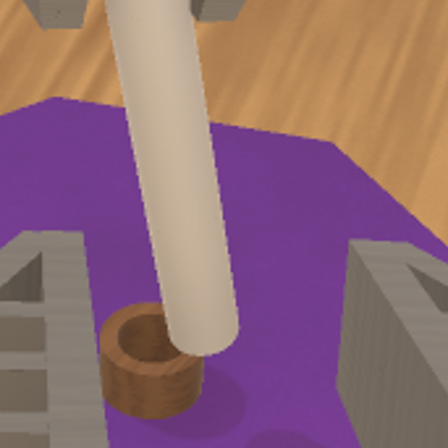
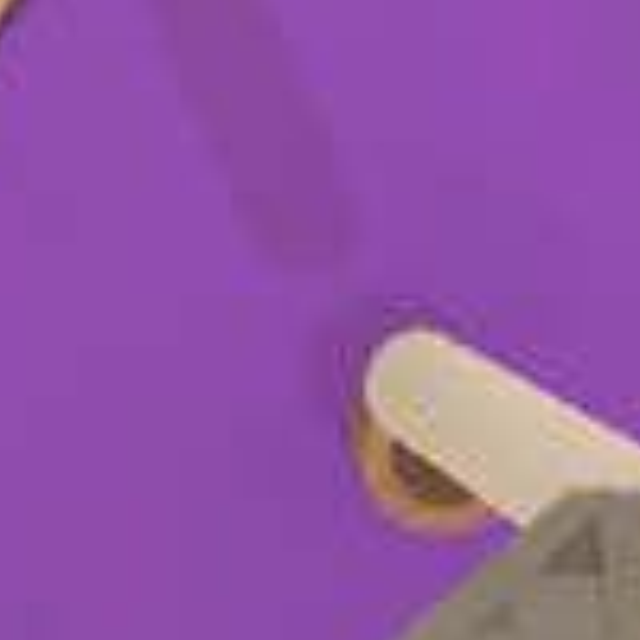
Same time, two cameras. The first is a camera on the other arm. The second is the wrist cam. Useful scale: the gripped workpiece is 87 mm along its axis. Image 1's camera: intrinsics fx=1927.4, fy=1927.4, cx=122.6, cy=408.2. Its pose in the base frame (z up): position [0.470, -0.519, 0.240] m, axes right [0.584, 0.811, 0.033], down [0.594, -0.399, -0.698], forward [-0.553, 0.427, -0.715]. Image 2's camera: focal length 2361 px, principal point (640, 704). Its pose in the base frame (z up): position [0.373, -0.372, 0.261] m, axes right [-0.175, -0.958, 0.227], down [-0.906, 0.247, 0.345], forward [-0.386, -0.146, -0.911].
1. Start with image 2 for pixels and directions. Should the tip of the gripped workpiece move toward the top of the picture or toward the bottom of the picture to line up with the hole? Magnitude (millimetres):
down, 8.6 mm
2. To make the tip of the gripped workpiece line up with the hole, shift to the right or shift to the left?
right
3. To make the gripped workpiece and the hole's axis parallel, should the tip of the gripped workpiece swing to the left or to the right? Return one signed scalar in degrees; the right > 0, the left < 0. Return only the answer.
11
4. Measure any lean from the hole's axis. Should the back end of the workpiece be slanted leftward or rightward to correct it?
It should be slanted leftward.
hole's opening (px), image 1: (152, 338)
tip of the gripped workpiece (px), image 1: (203, 329)
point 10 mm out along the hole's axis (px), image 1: (155, 287)
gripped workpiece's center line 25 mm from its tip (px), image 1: (182, 201)
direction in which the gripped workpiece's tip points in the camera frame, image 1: [0.15, 0.63, 0.76]
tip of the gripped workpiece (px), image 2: (418, 385)
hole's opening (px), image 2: (445, 455)
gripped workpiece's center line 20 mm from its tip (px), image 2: (500, 437)
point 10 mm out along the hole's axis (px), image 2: (462, 482)
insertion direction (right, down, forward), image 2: [-0.23, -0.34, 0.91]
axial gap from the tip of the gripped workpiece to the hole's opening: 8.0 mm
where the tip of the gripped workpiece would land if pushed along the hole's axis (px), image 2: (405, 366)
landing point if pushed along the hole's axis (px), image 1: (200, 369)
